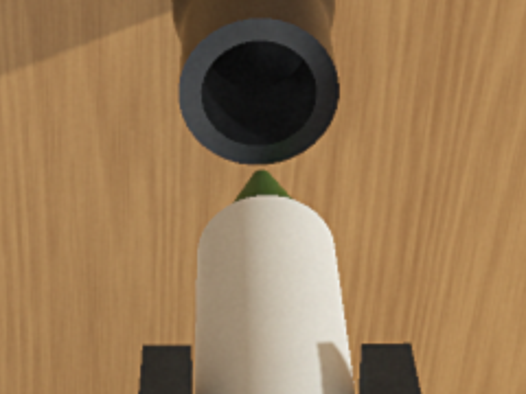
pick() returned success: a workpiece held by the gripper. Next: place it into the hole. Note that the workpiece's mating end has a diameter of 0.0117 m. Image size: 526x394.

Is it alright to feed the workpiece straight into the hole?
Not yet. Shift the workpiece 10 mm toward the viewer. Then slide it straight in.
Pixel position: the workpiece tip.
(261, 178)
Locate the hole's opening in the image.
(258, 94)
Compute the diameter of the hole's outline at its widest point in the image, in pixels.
116 px
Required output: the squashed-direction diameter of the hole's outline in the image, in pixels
105 px
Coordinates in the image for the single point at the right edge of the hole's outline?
(316, 90)
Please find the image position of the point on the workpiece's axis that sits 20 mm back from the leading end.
(267, 275)
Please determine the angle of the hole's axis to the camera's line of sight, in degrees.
25°
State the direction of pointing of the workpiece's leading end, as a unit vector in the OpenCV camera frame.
[0.01, -0.56, 0.83]
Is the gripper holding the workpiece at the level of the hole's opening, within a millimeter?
Yes
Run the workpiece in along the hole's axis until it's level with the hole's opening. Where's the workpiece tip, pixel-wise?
(261, 177)
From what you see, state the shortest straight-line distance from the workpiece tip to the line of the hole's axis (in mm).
10 mm
